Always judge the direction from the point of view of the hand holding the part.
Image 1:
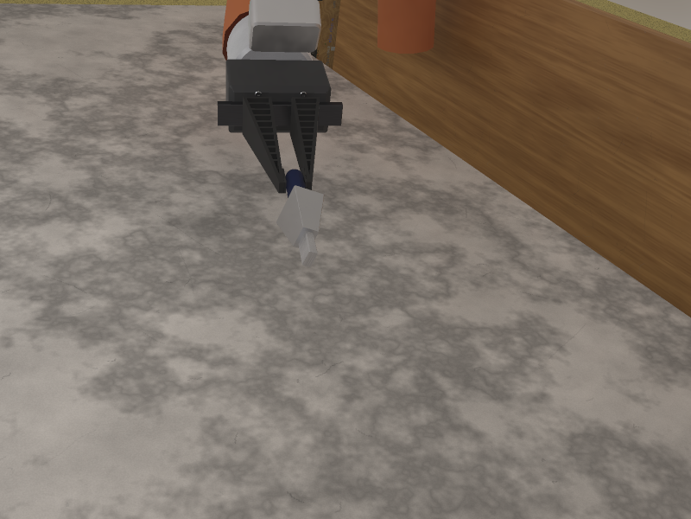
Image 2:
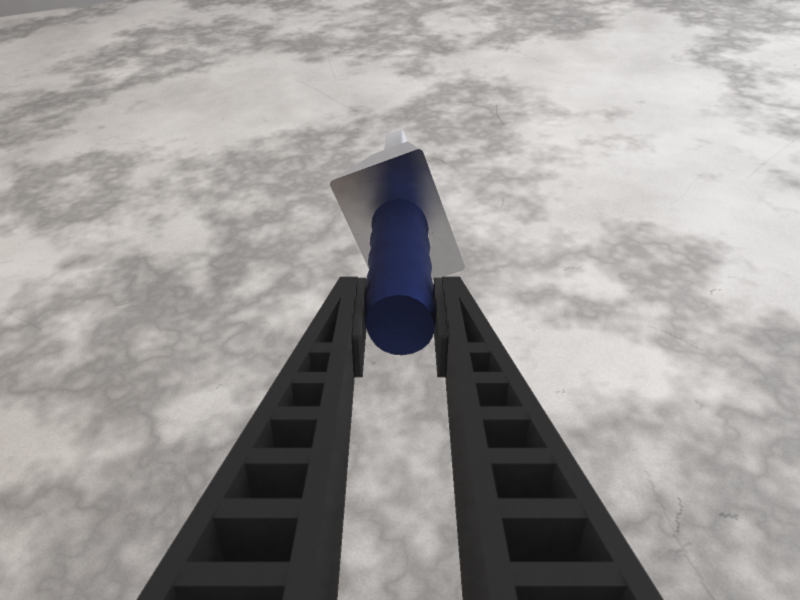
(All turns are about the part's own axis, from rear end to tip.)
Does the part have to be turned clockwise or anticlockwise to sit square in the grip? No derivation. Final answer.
clockwise
